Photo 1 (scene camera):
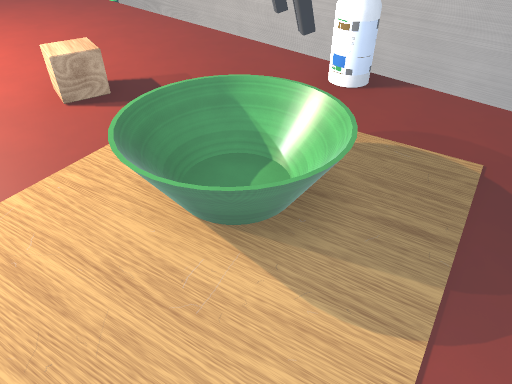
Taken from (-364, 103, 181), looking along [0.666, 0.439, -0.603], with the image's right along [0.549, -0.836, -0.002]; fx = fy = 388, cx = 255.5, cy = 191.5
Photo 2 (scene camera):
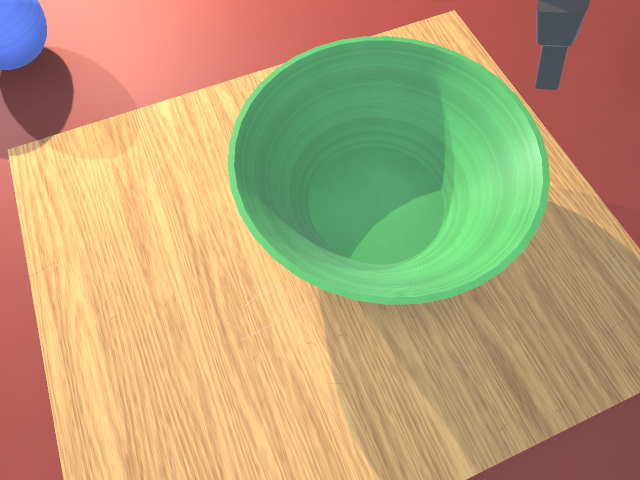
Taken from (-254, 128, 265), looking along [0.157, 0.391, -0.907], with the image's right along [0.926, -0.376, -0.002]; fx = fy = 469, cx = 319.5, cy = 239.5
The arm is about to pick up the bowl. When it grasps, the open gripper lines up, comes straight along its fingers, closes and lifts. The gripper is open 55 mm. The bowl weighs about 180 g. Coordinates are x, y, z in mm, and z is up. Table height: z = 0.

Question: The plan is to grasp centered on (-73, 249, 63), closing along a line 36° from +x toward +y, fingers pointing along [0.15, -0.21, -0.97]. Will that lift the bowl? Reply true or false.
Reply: false
